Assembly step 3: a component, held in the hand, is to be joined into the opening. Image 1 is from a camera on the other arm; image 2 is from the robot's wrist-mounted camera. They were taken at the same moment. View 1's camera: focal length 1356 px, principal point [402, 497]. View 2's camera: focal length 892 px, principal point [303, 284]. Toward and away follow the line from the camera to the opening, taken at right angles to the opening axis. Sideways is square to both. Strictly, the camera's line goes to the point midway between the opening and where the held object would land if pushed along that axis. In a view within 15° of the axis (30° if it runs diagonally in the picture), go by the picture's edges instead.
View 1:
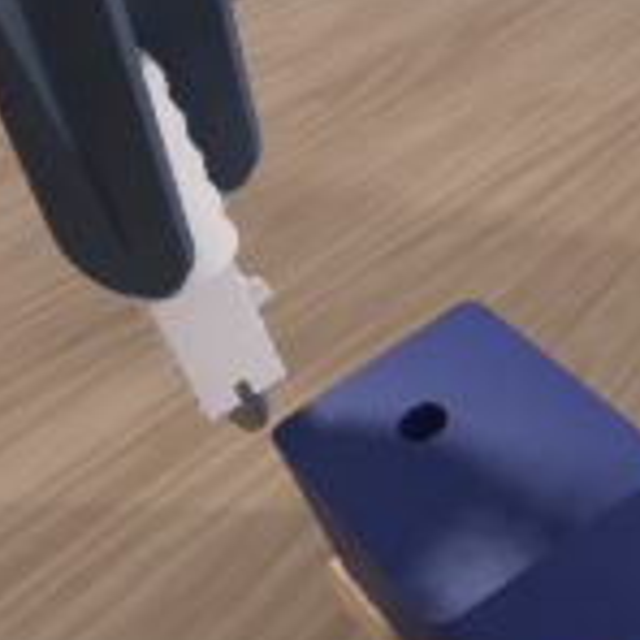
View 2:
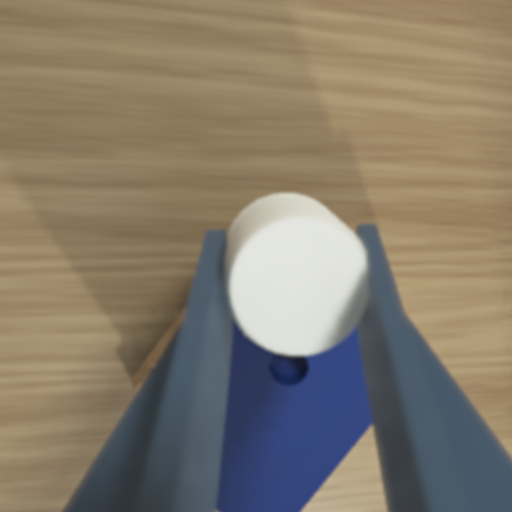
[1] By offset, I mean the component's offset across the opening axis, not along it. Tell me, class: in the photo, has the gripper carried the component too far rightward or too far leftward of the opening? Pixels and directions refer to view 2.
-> It has carried it too far leftward.
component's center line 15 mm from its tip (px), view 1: [213, 340]
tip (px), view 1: [256, 423]
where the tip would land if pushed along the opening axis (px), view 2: [274, 230]
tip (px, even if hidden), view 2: [274, 230]
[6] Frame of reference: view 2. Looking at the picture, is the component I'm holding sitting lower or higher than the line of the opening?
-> higher
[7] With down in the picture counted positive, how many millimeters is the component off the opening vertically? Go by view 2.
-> -24.9 mm
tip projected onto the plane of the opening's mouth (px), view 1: [257, 424]
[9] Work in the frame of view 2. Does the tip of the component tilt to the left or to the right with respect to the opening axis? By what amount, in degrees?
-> left, 4 degrees
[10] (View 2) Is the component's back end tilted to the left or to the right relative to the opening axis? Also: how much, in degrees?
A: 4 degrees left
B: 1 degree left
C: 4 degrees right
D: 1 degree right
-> C
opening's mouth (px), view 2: [289, 367]
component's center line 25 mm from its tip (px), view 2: [284, 251]
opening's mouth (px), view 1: [422, 422]
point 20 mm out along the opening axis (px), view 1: [372, 309]
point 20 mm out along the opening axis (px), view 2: [289, 404]
